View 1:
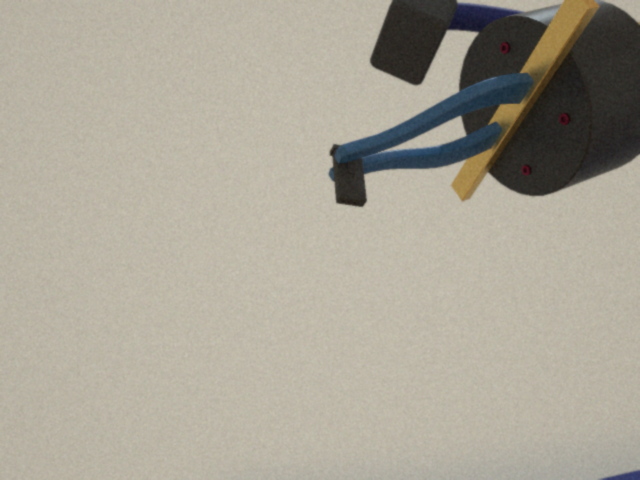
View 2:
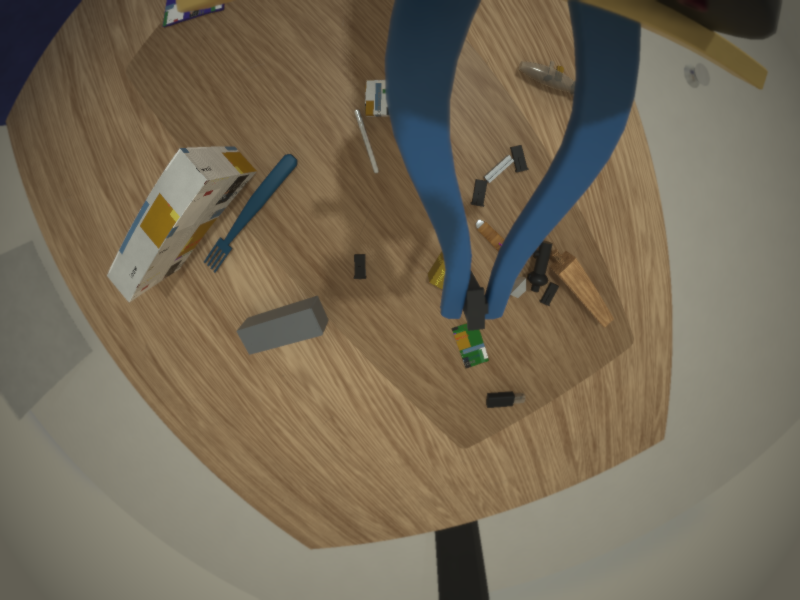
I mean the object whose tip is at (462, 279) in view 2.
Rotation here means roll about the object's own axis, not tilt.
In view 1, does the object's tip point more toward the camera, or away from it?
Toward
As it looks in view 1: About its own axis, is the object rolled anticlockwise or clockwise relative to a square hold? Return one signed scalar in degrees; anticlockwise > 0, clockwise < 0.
-7
